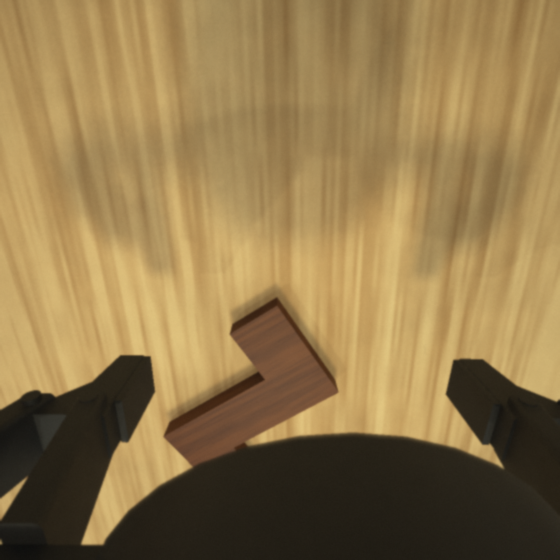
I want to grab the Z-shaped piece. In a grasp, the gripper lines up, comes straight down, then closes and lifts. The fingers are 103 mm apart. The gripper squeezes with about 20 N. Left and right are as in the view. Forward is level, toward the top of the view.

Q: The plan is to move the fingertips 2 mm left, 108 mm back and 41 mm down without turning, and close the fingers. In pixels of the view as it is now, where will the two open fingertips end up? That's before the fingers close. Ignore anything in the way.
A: (199, 491) and (379, 491)

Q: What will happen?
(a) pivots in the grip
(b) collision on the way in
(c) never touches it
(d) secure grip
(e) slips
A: e
